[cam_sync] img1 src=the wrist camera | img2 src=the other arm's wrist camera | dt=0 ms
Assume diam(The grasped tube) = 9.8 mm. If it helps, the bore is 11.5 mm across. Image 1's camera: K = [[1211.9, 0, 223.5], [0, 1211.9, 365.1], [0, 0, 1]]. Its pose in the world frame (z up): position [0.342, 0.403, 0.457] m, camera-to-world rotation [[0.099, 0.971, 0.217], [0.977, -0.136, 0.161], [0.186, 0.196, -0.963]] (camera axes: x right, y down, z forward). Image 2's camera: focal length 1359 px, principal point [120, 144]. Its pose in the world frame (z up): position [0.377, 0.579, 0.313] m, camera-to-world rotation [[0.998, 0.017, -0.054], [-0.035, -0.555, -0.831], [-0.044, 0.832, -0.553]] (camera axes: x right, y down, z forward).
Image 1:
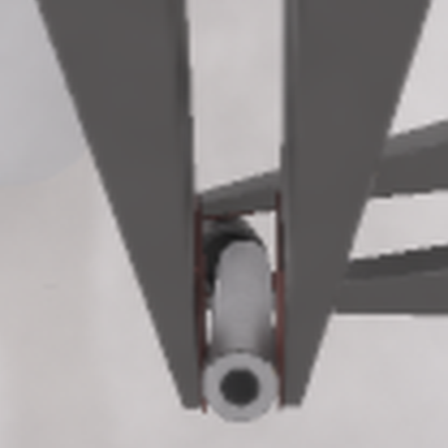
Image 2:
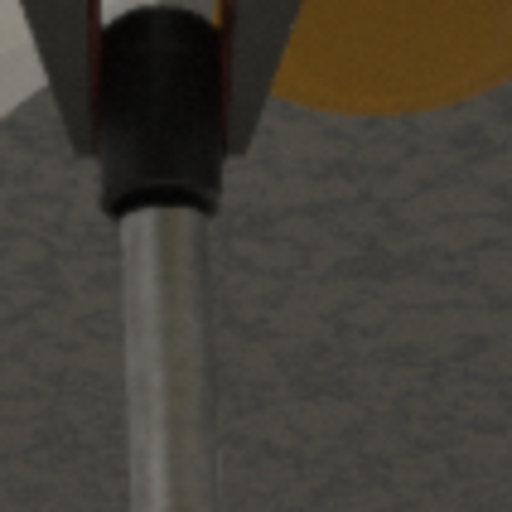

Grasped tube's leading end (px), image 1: [244, 266]
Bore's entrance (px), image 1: [230, 262]
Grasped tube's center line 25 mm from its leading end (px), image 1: [243, 297]
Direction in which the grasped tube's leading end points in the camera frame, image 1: [0.02, -0.29, 0.96]
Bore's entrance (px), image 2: [160, 207]
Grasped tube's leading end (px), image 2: [164, 221]
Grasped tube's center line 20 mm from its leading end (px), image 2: [172, 397]
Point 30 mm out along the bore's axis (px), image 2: [159, 466]
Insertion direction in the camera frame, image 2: [0.02, -0.89, 0.45]
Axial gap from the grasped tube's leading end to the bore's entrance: 2.7 mm
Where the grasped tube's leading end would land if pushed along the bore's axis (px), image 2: [164, 199]
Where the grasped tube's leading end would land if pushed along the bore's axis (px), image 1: [243, 264]
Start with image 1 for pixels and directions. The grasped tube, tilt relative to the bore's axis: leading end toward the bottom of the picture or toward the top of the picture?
Up
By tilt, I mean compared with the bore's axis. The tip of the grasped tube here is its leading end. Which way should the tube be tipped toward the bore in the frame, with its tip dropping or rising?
dropping
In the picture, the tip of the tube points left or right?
right
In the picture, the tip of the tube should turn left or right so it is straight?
left
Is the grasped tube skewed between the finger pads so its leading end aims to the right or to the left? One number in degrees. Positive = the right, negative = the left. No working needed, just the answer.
0.9
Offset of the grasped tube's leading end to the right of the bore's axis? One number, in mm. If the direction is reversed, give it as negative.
2.4
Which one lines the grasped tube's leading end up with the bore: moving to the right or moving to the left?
Left
